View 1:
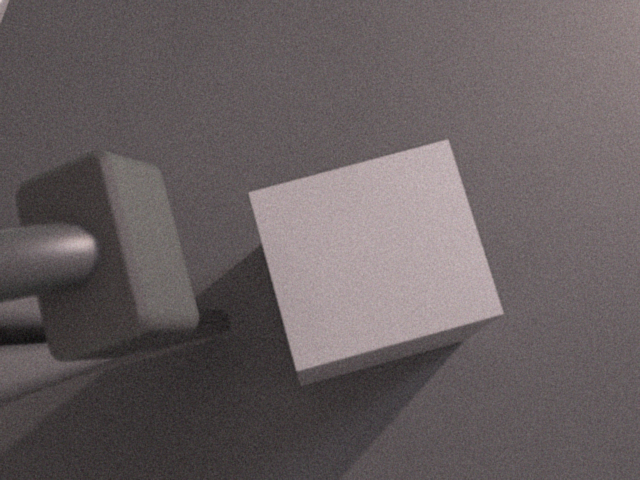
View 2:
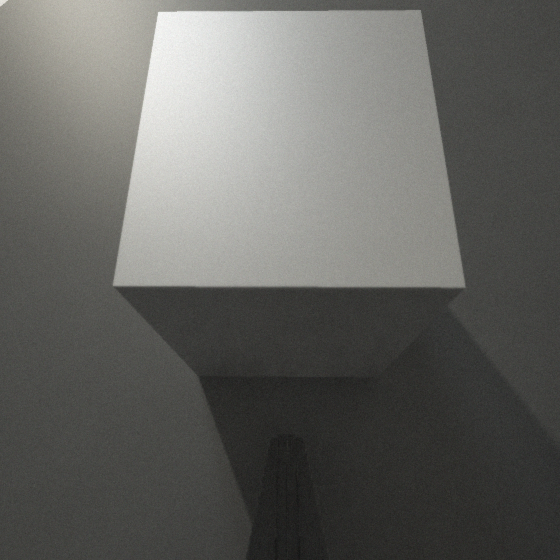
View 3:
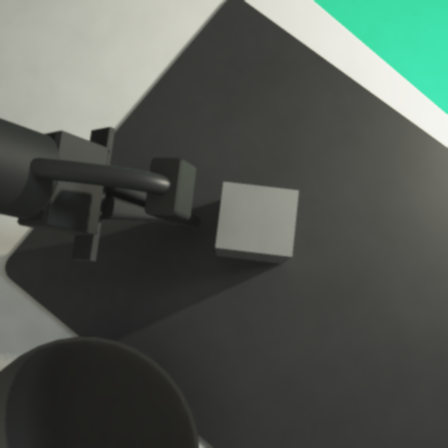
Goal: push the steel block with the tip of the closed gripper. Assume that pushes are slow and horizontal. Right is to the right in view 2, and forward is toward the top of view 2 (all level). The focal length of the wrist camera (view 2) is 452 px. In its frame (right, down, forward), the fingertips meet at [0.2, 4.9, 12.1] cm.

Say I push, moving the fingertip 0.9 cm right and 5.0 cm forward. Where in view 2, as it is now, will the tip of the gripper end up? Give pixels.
[315, 289]

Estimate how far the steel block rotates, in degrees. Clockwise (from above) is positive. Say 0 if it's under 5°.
-13
